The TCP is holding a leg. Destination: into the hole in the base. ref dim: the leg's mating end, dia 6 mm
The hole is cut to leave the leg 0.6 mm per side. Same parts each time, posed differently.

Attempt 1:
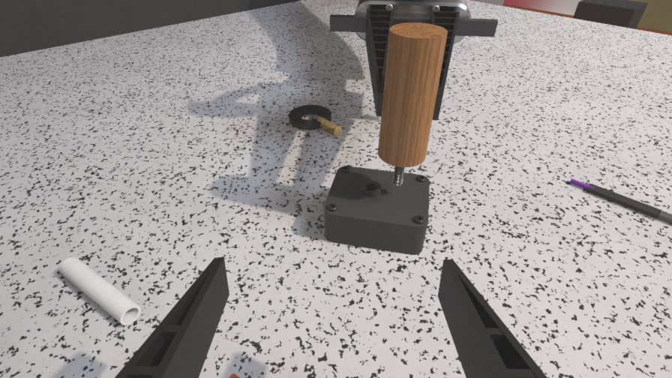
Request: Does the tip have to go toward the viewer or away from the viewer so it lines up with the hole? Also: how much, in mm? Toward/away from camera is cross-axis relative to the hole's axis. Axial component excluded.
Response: 0.7 mm away
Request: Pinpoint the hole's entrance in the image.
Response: (371, 186)

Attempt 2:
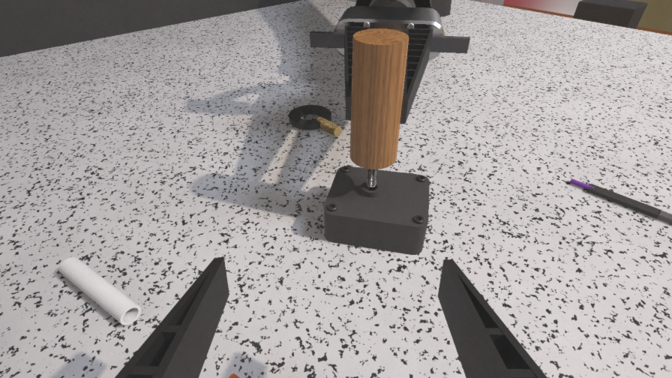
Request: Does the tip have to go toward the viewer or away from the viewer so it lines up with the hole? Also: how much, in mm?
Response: 0.0 mm
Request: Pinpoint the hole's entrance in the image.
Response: (371, 186)

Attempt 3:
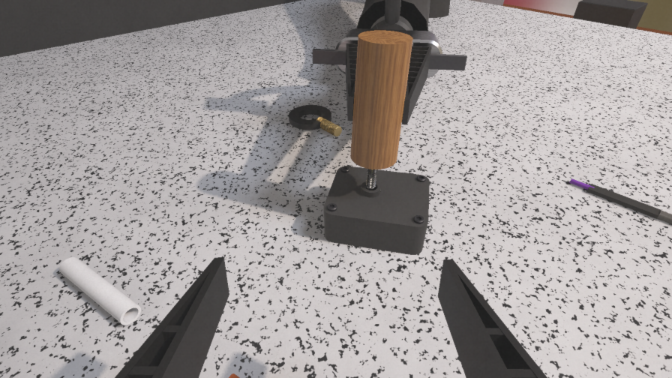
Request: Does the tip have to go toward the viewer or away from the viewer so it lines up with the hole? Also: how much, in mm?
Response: 0.1 mm away
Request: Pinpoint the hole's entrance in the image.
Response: (371, 186)

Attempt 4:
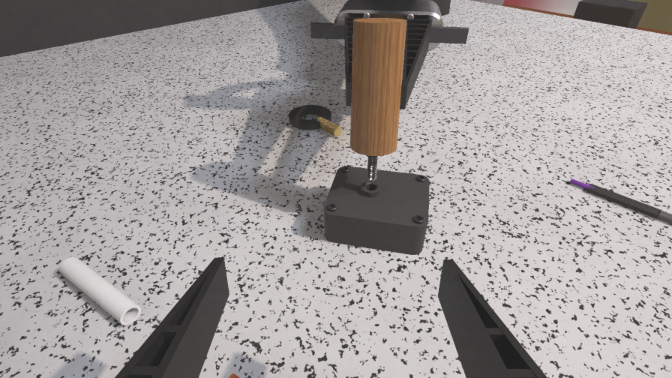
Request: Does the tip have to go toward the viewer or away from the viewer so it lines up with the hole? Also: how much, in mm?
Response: 0.1 mm toward
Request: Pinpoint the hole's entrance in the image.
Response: (371, 186)

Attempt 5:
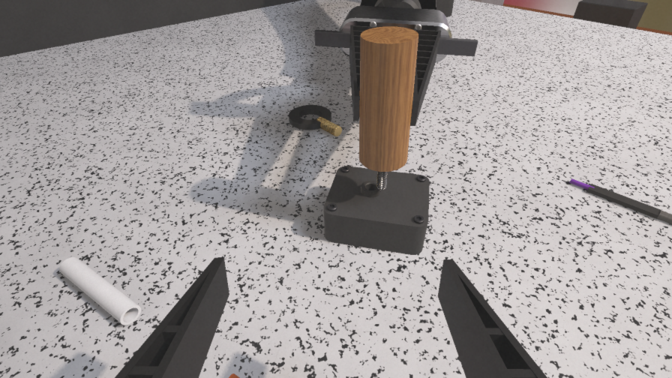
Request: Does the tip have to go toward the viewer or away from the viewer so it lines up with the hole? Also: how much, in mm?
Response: 4.5 mm away
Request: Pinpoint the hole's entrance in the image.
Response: (371, 186)

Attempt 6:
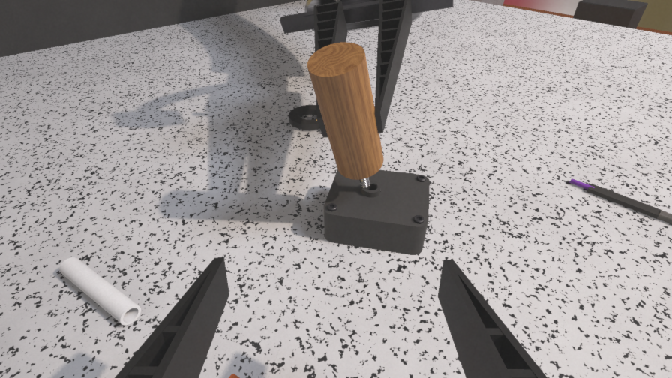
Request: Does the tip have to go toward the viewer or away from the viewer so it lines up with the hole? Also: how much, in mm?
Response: 0.3 mm toward
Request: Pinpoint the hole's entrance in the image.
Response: (371, 186)
